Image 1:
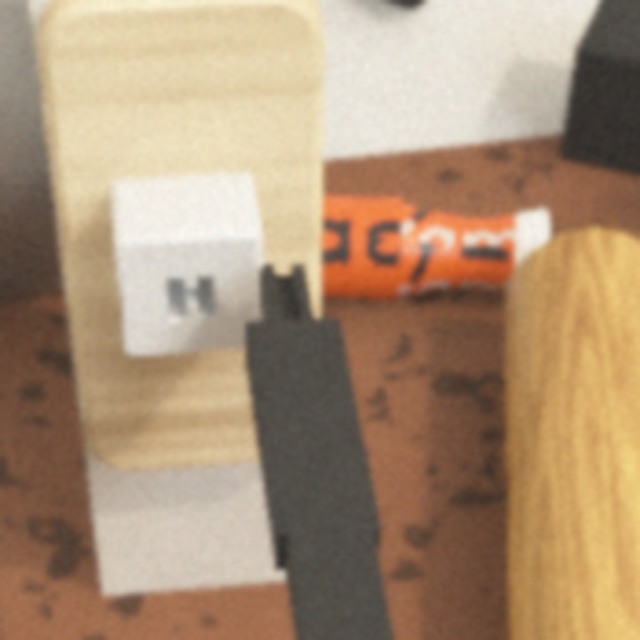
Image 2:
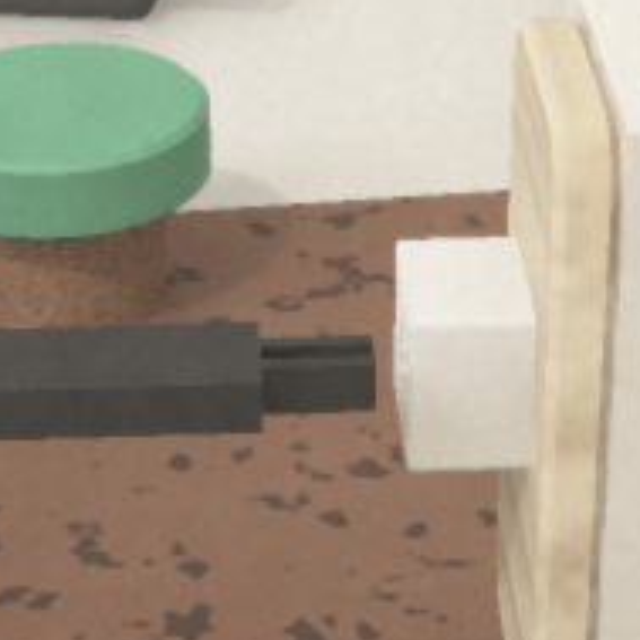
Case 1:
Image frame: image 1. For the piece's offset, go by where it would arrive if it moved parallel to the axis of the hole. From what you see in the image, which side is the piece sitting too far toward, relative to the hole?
The right
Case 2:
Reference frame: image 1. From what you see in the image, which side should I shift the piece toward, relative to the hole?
The left
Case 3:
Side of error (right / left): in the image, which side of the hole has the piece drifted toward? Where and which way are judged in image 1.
Right
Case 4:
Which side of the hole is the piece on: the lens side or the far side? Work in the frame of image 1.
the lens side
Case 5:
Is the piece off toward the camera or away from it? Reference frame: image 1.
toward
